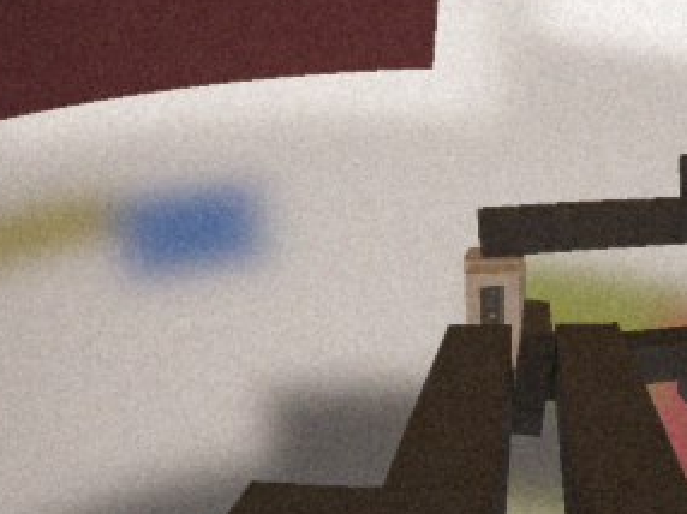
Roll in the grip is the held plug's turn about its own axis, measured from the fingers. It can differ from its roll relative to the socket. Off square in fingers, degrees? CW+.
+8°
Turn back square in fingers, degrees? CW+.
-8°
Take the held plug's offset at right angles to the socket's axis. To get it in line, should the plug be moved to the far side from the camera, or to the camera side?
To the far side from the camera, 4.1 mm.
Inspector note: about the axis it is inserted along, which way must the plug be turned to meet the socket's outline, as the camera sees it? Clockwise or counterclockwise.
counterclockwise
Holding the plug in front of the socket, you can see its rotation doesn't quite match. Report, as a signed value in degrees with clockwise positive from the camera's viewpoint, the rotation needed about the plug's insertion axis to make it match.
-8 degrees
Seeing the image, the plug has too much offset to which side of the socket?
The right
